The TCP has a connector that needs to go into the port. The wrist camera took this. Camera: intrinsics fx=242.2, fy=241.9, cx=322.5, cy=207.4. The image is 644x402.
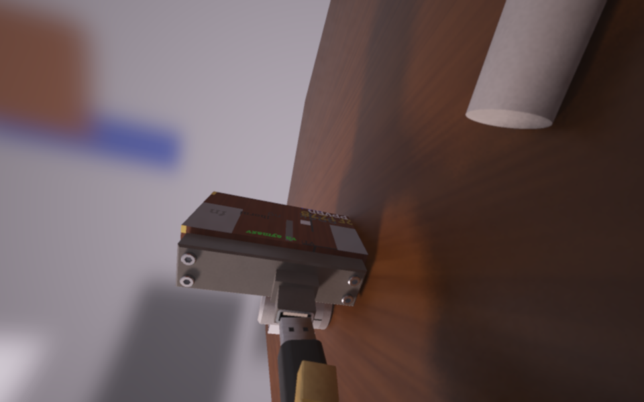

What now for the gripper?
Tilt the connector's tail end 6.8° left, pivoting on its tip. Then guide it straight in.
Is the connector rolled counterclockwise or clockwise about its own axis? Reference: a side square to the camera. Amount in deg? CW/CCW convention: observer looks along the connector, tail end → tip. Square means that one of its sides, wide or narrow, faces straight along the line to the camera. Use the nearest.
clockwise, 18.4°
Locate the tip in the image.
(295, 321)
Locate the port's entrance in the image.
(295, 317)
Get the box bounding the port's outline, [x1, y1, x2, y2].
[278, 311, 311, 323]
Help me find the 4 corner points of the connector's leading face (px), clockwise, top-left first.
(280, 316), (311, 316), (308, 325), (278, 325)
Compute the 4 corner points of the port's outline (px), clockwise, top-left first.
(280, 311), (311, 314), (308, 323), (278, 321)
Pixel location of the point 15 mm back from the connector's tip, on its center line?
(301, 357)
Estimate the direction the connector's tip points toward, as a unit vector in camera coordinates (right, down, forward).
[-0.23, -0.39, 0.89]
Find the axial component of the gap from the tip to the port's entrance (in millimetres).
1.7 mm
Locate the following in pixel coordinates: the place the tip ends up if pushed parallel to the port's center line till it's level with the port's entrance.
(295, 317)
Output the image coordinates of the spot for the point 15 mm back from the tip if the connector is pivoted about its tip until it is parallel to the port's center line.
(295, 357)
